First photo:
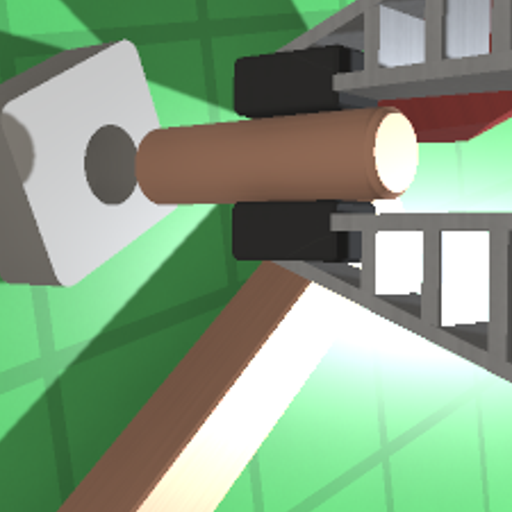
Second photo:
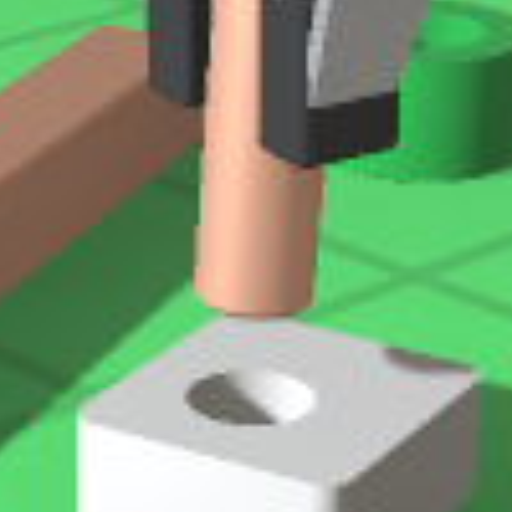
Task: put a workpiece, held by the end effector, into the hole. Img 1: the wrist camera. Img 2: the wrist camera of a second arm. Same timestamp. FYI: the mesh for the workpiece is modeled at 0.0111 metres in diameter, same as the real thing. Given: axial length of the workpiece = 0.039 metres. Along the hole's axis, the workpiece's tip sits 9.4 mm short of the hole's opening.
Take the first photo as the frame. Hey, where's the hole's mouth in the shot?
(112, 165)
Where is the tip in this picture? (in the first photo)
(157, 167)
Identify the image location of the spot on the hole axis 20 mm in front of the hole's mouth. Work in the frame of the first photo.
(219, 158)
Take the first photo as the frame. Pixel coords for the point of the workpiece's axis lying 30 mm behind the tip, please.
(334, 156)
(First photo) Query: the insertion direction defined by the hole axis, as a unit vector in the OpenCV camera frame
[-0.70, -0.01, 0.71]
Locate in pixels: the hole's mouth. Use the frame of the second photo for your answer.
(250, 397)
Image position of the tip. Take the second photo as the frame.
(253, 302)
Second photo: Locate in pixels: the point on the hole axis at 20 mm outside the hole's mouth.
(256, 197)
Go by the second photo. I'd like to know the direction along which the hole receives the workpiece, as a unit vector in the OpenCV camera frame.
[0.00, 0.89, 0.45]
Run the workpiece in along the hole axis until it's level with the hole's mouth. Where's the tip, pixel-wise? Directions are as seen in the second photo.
(250, 393)
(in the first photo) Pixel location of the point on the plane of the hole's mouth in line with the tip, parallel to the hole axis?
(110, 169)
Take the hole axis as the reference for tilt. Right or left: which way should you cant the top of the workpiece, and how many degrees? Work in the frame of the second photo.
Left, 2.6 degrees
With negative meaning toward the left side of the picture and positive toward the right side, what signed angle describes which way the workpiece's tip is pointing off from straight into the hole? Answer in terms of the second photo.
-2.6°
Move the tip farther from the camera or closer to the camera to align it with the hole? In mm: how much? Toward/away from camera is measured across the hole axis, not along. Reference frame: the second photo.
Closer, 0.9 mm
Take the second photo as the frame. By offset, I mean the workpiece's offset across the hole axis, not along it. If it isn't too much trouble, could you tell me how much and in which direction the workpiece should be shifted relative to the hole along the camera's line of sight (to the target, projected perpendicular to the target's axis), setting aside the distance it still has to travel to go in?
0.9 mm toward the camera
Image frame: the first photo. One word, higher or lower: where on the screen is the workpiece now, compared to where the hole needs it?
lower
